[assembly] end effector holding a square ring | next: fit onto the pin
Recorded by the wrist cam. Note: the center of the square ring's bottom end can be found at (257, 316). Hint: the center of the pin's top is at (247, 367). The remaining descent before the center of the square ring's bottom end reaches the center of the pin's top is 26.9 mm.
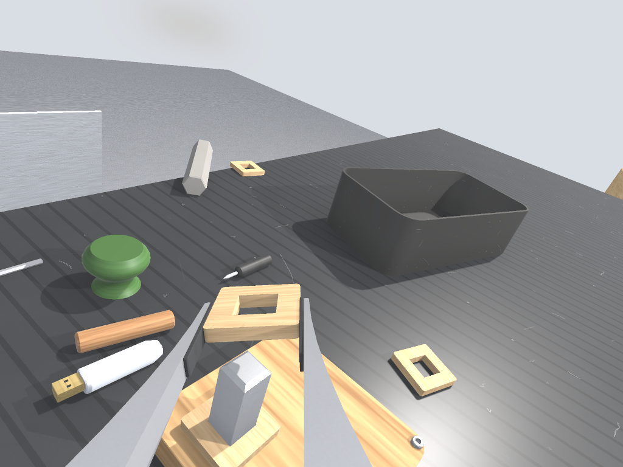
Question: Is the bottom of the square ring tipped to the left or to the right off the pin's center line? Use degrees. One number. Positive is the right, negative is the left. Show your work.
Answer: Bottom at (257, 316)
10 mm back along its center line: (255, 293)
If it were straight, that would be at (262, 297)
The difference has a component of 7.9 px to the left
At about 2.62 px/mm, that's 7.9 / 2.62 = 3.0 mm
Its tail end leans asin(3.0 / 10) = 17° that way, so its bottom points to the right
Final answer: 17
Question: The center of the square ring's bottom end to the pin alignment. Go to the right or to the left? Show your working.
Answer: Bottom at (257, 316), pin at (247, 367)
Gap along the axis ≈ 26.9 mm
Pushed straight on, it lands at (245, 363)
Its miss has a component of 2.4 px to the left
Scale that way ≈ 2.37 px/mm
Offset = 2.4 / 2.37 = 1.0 mm
Final answer: Right
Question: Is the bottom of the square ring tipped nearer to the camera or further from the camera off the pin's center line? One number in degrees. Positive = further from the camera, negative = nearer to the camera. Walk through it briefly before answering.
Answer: Bottom at (257, 316)
10 mm back along its center line: (255, 293)
If it were straight, that would be at (262, 297)
The difference has a component of 3.3 px further from the camera
At about 1.69 px/mm, that's 3.3 / 1.69 = 2.0 mm
Its tail end leans asin(2.0 / 10) = 12° that way, so its bottom points nearer to the camera
Final answer: -12
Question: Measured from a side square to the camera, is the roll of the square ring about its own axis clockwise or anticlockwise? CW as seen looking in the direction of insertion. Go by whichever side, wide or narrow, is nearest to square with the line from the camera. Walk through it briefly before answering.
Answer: Across its bottom, its midline runs from (214, 318) to (300, 314)
Square to the camera, that would run from (213, 322) to (300, 311)
So it's rolled about 9° clockwise
Final answer: Clockwise
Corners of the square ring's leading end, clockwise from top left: (223, 299), (300, 295), (300, 338), (204, 343)
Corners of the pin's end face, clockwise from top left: (227, 365), (248, 352), (266, 369), (245, 383)
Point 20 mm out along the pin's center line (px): (255, 333)
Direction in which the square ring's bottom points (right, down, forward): [0.04, 0.95, 0.30]
